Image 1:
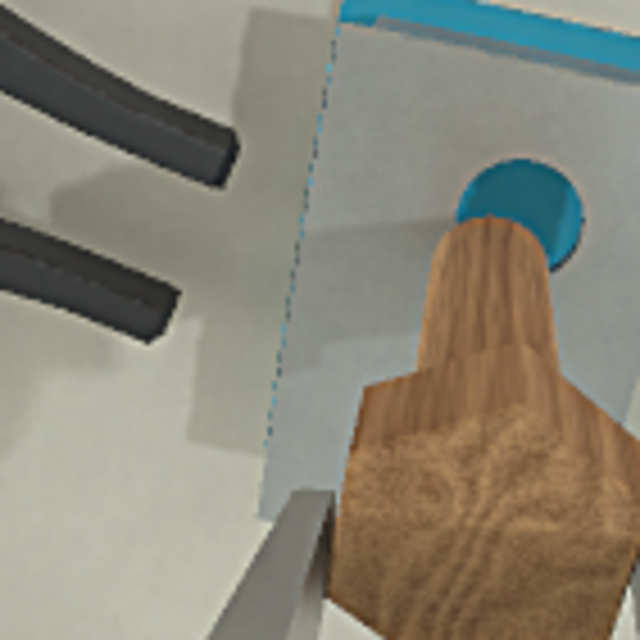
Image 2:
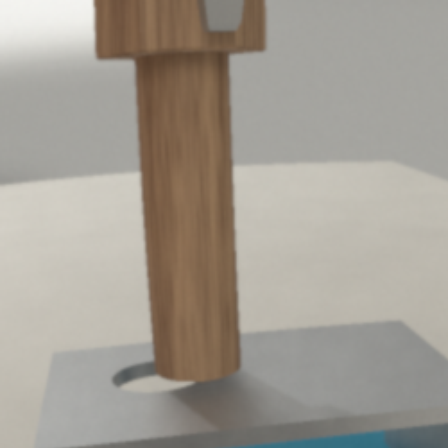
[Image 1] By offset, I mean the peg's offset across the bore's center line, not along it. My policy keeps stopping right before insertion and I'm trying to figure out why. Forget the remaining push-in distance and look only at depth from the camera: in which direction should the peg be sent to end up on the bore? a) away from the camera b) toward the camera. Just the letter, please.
b
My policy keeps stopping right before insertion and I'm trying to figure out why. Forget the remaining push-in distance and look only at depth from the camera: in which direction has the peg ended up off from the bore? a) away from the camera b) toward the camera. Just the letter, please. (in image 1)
a
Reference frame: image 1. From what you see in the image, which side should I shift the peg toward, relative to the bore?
The right
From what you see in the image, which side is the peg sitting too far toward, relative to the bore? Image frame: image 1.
The left
